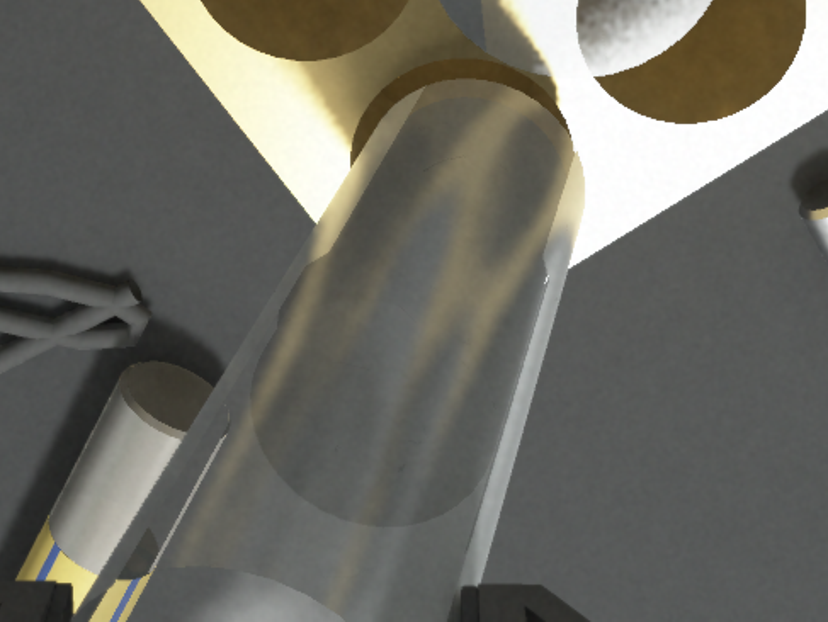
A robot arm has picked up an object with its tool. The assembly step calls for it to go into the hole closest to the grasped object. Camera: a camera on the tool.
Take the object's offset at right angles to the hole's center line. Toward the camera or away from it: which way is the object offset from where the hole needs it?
Toward
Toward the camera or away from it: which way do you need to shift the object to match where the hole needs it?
Away
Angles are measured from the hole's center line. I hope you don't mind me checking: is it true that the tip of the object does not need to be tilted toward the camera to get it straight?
No
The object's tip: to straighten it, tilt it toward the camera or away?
Toward, by 3.0°.
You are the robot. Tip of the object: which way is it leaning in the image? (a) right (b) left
a
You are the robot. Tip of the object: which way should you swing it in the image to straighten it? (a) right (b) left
b
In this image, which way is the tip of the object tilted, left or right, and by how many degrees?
Right, 11.3 degrees
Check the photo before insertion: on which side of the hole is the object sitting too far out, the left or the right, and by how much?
The right, 1 mm
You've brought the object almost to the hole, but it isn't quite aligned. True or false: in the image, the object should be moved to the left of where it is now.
True
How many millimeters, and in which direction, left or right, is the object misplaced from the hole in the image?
1 mm, right
